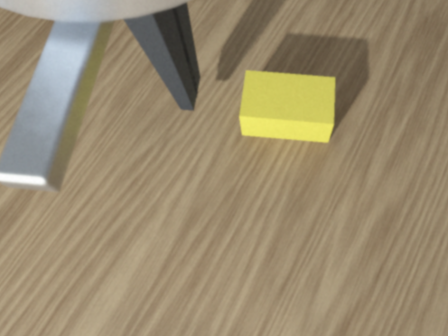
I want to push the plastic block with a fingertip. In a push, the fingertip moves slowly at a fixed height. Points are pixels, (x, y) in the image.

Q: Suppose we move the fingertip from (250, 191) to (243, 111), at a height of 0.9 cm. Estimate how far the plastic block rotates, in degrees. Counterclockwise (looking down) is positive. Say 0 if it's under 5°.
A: -33
